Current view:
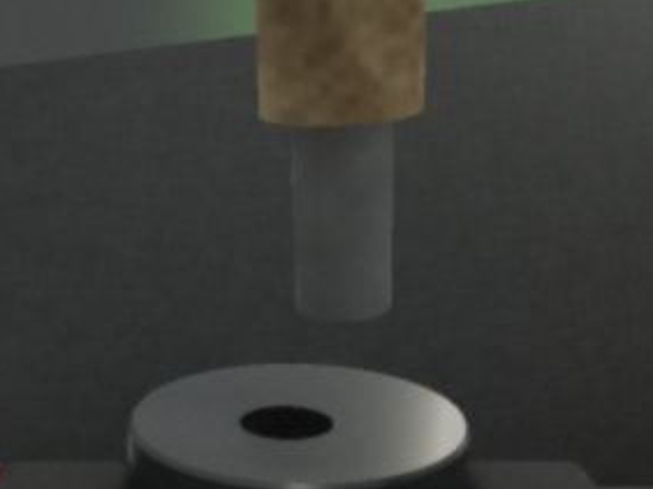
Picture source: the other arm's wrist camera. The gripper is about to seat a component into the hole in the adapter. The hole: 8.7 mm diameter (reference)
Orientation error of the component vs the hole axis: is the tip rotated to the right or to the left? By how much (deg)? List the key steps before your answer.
Tip at (343, 307)
20 mm back along its center line: (340, 62)
If it were straight, that would be at (356, 61)
The difference has a component of 15.8 px to the left
At about 12.73 px/mm, that's 15.8 / 12.73 = 1.2 mm
Its back end leans asin(1.2 / 20) = 3° that way, so its tip points to the right
=> right, 3°

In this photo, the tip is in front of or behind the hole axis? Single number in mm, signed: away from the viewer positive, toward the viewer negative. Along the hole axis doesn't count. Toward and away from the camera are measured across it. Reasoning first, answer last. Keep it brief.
Tip at (343, 307), hole at (286, 422)
Gap along the axis ≈ 11.3 mm
Pushed straight in, it lands at (337, 430)
Its miss has a component of 6.0 px toward the viewer
Scale that way ≈ 4.02 px/mm
Offset = 6.0 / 4.02 = 1.5 mm
=> -1.5

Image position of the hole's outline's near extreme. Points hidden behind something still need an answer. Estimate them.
(284, 440)

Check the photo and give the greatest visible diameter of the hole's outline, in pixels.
95 px

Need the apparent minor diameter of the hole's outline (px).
34 px

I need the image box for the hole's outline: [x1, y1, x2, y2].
[239, 405, 334, 440]

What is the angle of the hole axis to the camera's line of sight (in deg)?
69°

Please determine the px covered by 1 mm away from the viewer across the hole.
4.0

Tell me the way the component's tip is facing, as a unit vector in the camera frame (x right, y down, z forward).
[0.06, 0.89, 0.44]

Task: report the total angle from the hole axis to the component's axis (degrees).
4°
